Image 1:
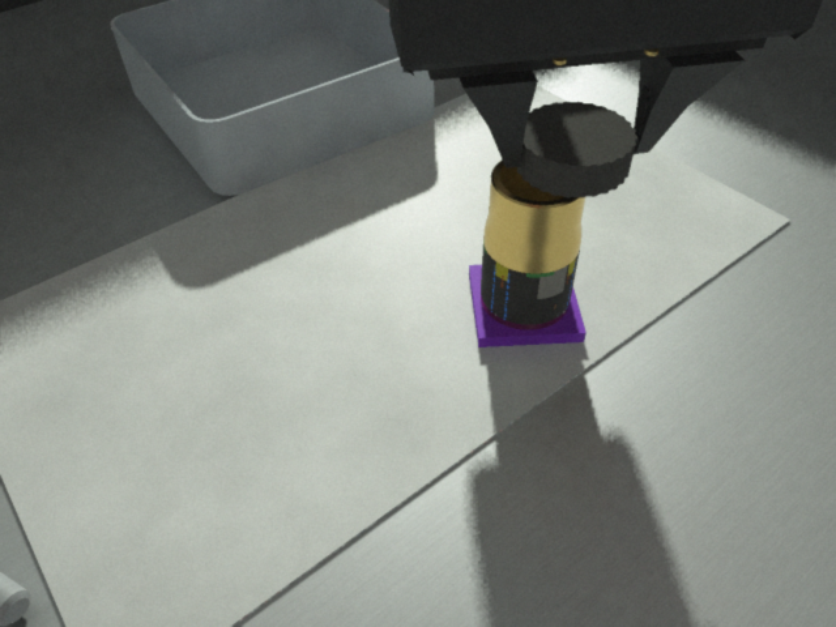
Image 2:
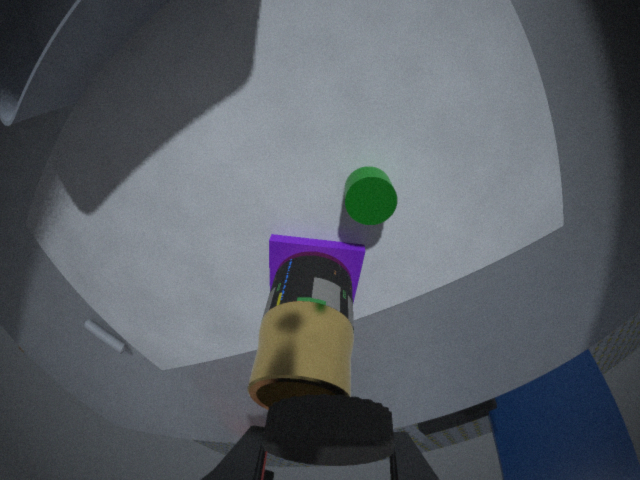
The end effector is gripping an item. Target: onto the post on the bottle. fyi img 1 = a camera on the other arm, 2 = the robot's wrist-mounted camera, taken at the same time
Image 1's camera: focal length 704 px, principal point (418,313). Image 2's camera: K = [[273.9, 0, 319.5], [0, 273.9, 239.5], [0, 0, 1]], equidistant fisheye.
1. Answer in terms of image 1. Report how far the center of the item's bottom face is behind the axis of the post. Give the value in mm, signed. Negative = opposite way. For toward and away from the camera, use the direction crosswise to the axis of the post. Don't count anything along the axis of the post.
2.9
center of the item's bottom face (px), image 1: (571,163)
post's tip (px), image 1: (539,176)
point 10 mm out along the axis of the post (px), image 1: (541,157)
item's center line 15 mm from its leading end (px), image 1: (576,132)
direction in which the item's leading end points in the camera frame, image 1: [0.02, 0.69, 0.73]
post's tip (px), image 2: (298,401)
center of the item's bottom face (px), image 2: (329,419)
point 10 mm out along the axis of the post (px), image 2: (295,423)
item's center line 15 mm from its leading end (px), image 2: (327,453)
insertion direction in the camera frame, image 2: [0.06, -0.53, 0.84]
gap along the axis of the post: 6.6 mm
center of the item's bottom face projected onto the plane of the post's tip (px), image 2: (330,405)
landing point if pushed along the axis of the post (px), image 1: (569,175)
